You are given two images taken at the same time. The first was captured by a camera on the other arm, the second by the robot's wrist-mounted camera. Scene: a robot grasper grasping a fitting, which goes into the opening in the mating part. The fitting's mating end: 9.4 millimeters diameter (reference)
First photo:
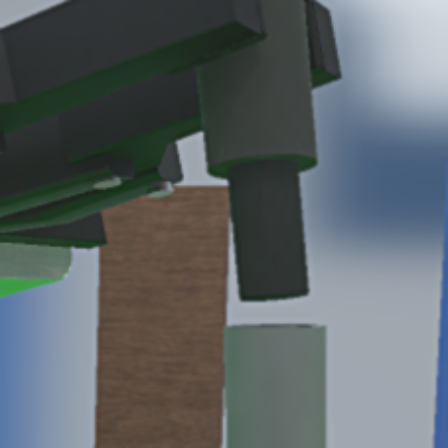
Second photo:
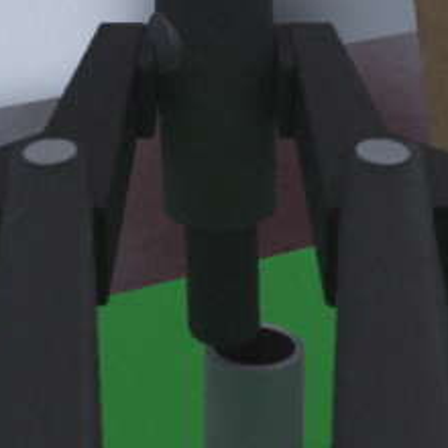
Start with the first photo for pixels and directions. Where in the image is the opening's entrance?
[275, 325]
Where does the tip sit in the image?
[274, 298]
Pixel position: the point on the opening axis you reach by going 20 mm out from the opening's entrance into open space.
[273, 161]
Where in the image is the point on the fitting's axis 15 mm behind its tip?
[263, 181]
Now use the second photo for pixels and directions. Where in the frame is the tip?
[224, 326]
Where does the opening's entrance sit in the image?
[254, 345]
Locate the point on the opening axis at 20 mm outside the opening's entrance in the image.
[255, 194]
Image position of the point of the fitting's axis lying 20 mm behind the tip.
[219, 179]
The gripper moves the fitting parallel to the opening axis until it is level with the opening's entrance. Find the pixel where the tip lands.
[223, 353]
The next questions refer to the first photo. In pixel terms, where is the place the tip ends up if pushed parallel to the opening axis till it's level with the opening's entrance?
[274, 324]
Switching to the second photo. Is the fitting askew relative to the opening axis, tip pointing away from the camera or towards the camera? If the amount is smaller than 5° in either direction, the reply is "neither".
Away
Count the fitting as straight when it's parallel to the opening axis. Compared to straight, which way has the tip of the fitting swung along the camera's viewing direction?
Away from the camera
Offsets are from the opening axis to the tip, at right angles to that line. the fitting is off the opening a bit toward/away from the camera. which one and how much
toward, 2.3 mm
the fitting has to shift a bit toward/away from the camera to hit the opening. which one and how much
away, 2.3 mm
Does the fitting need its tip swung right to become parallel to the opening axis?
No
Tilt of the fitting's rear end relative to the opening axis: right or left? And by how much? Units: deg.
2° left
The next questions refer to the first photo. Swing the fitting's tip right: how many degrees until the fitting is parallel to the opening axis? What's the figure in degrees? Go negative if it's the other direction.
-5
